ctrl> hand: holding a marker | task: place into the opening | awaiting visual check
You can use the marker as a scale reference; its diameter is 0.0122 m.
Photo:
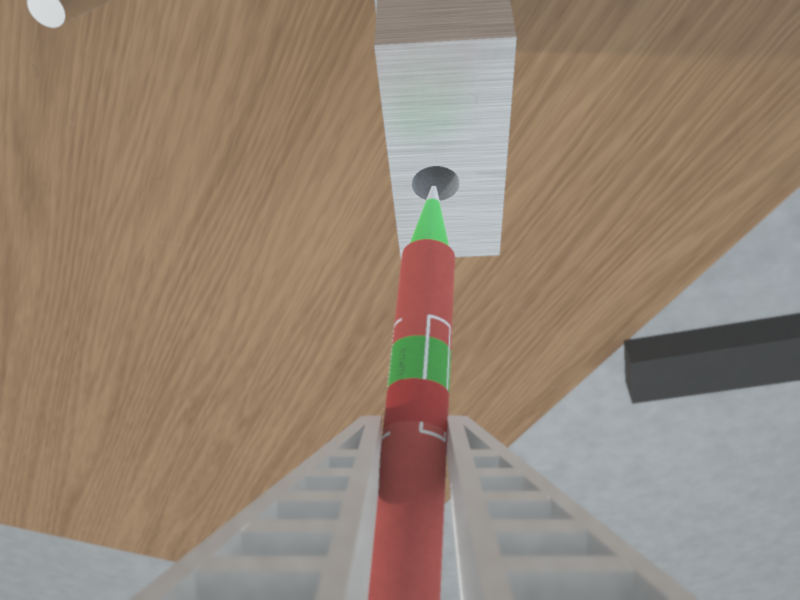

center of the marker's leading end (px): [433, 187]
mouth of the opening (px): [435, 184]
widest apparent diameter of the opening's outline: 48 px
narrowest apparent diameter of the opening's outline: 35 px
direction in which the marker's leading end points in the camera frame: [0.07, -0.81, 0.59]
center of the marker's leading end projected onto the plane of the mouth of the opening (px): [433, 168]
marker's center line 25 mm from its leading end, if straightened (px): [435, 265]
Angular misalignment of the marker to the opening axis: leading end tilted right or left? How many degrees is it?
4° right
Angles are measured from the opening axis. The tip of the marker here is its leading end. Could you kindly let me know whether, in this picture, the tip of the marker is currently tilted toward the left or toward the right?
The tip is tilted toward the right.
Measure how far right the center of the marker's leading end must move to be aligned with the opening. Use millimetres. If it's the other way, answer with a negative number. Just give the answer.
0.5
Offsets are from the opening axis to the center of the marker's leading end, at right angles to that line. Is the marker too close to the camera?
Yes.
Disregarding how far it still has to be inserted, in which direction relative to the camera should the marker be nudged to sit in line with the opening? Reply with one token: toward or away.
away
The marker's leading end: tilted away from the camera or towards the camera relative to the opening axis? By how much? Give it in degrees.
0°
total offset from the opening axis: 5.5 mm
